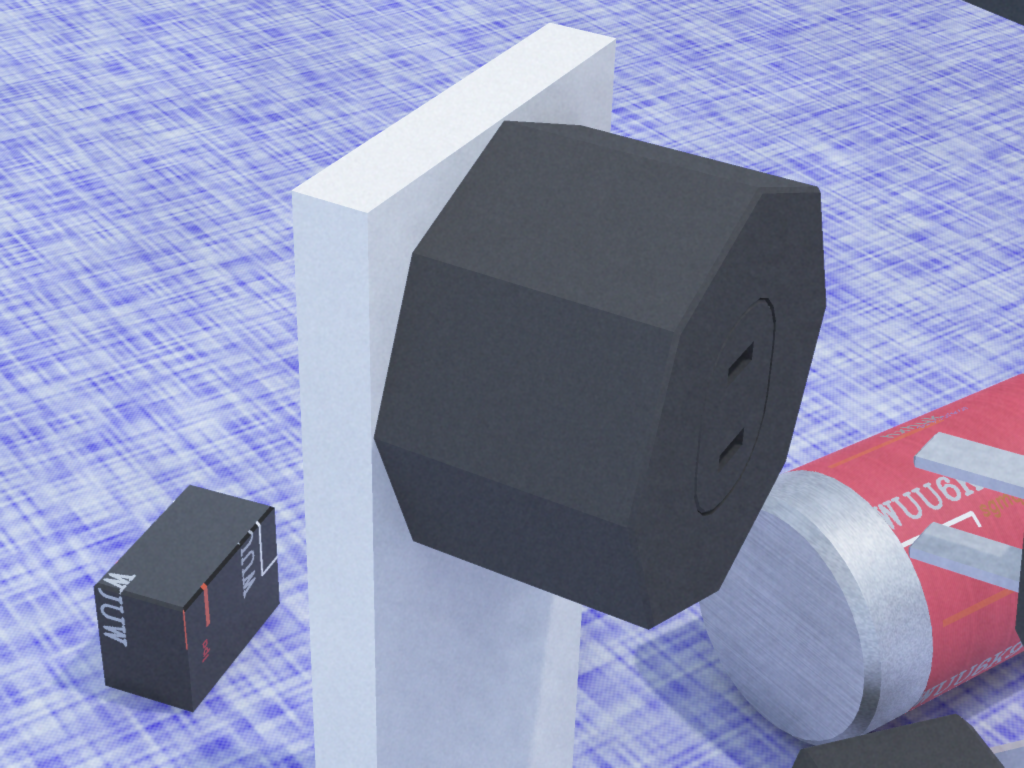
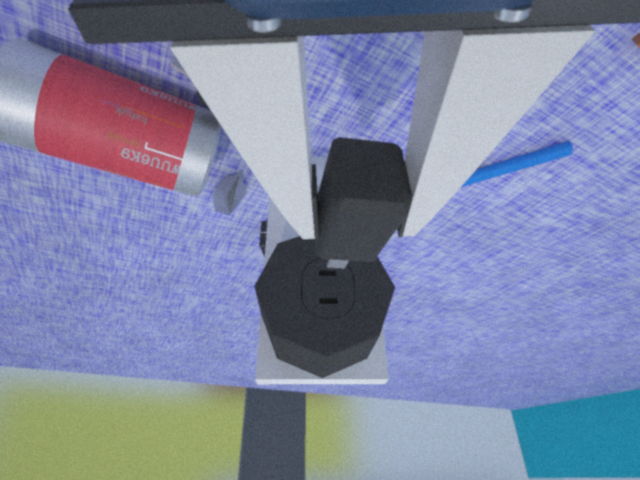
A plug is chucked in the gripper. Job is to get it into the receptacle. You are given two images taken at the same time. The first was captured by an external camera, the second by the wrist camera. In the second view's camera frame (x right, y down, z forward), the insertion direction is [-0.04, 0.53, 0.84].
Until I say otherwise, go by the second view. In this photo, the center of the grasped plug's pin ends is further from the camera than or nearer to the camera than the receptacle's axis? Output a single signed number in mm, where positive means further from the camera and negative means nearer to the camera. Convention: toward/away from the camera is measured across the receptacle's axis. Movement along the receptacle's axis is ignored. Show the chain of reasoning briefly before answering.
The second view: tip at (335,250), receptacle at (328,286)
The first view: tip at (921,494), receptacle at (735,407)
Let g be the gap along the axis, d the offset away from the second view's camera, and s the offset to the right in the second view
s ≈ 0.7 mm
In the second view it looks 13.5 mm out along the axis: 0.43 g + 0.9 d = 13.5
In the first view it looks 23.9 mm out along the axis: 0.96 g + 0.13 d - 0.27 s = 23.9
Solving: g = 24.7 mm, d = 3.2 mm
=> 3.2
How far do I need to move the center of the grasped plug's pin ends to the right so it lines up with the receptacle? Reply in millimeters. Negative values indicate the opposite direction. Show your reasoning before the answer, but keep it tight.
Tip at (335,250), receptacle at (328,286)
Gap along the axis ≈ 24.8 mm
Pushed straight in, it lands at (330,280)
Its miss has a component of 1.7 px to the right
Scale that way ≈ 2.37 px/mm
Offset = 1.7 / 2.37 = 0.7 mm
=> -0.7
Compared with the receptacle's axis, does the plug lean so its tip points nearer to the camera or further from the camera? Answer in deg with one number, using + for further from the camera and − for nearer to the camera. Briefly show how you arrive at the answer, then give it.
Tip at (335,250)
30 mm back along its center line: (354,208)
If it were straight, that would be at (342,199)
The difference has a component of 6.5 px nearer to the camera
At about 2.63 px/mm, that's 6.5 / 2.63 = 2.5 mm
Its back end leans asin(2.5 / 30) = 5° that way, so its tip points further from the camera
=> 5
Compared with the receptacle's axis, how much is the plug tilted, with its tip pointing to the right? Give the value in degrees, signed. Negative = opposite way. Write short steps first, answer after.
Tip at (335,250)
30 mm back along its center line: (354,208)
If it were straight, that would be at (342,199)
The difference has a component of 12.6 px to the right
At about 3.34 px/mm, that's 12.6 / 3.34 = 3.8 mm
Its back end leans asin(3.8 / 30) = 7° that way, so its tip points to the left
=> -7
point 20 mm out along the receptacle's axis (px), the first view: (889,456)
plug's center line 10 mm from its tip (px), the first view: (1001,518)
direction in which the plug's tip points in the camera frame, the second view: [-0.15, 0.44, 0.88]
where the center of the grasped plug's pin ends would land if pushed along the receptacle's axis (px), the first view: (729,432)
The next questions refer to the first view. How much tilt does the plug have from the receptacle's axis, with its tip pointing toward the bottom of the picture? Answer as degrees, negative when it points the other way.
1
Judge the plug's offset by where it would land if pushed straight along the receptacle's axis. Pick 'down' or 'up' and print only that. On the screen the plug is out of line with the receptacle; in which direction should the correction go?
up
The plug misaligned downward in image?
Yes
